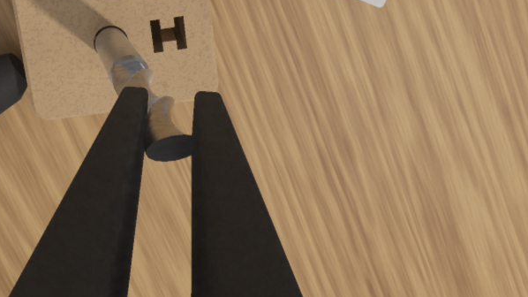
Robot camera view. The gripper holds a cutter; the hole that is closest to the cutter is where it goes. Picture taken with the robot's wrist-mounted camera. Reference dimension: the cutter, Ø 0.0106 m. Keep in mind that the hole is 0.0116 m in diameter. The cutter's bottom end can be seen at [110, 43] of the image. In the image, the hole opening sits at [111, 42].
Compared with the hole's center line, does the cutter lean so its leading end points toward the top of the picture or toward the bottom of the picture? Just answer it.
down
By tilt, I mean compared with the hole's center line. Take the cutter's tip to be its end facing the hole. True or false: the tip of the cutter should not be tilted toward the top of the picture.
False
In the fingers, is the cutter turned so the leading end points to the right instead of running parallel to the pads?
no
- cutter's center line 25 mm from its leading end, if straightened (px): [110, 63]
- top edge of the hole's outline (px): [110, 25]
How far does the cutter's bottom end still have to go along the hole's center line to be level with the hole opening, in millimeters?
Unclear when looking along the axis: roughly 0 to 20 mm. A side view would settle it.
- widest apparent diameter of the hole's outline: 35 px
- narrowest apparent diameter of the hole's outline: 34 px
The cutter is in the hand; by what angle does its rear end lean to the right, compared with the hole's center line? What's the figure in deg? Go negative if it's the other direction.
7
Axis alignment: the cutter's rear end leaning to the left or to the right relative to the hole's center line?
right
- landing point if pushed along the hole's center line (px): [110, 42]
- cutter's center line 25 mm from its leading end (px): [119, 58]
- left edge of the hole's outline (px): [93, 42]
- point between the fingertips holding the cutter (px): [170, 116]
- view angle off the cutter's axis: 12°
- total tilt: 7°
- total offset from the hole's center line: 0 mm
